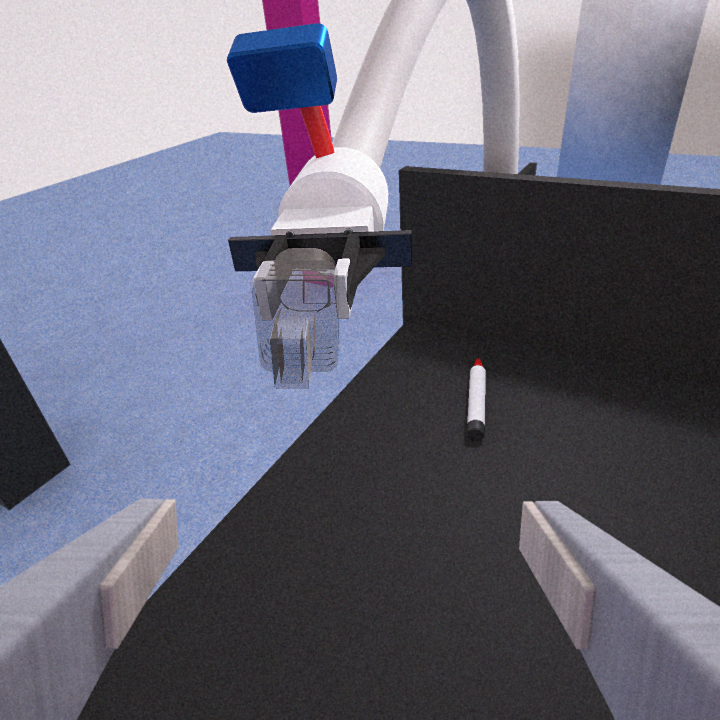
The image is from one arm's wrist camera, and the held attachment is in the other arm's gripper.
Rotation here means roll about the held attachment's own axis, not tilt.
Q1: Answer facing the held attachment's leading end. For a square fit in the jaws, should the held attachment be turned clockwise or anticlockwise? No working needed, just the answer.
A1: Anticlockwise
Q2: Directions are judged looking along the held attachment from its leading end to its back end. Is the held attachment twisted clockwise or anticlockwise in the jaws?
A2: Clockwise
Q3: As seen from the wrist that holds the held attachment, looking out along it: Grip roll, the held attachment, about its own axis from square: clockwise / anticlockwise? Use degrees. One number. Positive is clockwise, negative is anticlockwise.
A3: -5
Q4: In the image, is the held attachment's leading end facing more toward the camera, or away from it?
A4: Toward
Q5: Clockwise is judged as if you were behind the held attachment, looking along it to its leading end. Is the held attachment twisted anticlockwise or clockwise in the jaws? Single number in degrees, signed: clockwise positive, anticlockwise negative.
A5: -5
